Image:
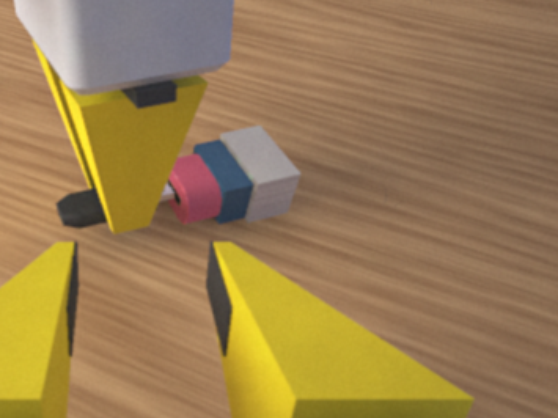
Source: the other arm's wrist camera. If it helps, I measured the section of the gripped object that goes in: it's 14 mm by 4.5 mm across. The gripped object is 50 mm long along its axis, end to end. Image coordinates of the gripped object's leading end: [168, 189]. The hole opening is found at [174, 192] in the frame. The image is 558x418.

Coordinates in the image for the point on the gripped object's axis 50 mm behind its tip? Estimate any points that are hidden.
[60, 214]

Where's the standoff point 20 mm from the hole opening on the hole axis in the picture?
[132, 202]

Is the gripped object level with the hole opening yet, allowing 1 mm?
no

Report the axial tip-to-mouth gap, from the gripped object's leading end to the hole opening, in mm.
3 mm

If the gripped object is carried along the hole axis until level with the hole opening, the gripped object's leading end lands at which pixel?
[174, 187]

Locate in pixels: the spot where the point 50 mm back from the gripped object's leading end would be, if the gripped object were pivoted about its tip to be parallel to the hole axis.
[60, 214]

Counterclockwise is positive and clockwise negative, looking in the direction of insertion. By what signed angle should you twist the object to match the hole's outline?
-12°

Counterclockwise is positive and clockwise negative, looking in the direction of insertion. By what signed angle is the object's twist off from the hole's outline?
+12°

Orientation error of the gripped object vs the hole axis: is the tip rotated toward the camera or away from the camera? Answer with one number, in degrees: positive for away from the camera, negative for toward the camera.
0

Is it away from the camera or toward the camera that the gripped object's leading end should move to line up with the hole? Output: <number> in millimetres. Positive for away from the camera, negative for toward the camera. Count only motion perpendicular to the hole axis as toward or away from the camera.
2
